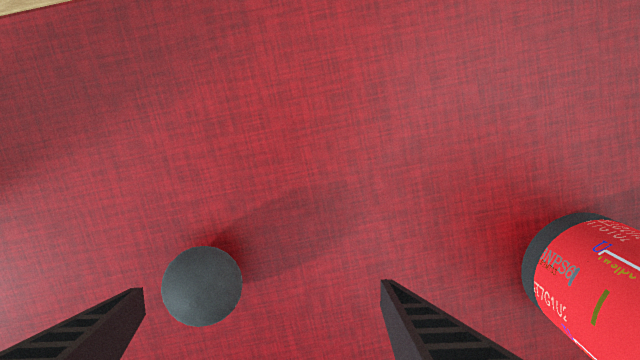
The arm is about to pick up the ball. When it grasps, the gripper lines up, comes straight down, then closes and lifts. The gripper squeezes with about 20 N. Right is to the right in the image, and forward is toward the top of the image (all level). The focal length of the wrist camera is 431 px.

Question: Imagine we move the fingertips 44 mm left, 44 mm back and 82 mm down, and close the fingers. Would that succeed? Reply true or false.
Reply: true

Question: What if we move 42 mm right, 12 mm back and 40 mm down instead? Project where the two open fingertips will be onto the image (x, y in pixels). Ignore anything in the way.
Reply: (278, 279) and (458, 273)

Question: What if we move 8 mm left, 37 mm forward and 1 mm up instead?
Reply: (108, 191) and (359, 184)

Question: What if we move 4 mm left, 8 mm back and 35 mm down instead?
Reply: (168, 277) and (357, 271)

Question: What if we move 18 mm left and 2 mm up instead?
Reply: (84, 304) and (325, 296)

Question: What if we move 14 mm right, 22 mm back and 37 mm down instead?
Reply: (214, 305) and (396, 299)

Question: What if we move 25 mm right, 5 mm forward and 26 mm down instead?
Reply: (233, 256) and (433, 250)

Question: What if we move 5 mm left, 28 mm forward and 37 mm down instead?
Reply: (159, 192) and (354, 186)

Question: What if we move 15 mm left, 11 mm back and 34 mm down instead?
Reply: (139, 286) and (329, 279)
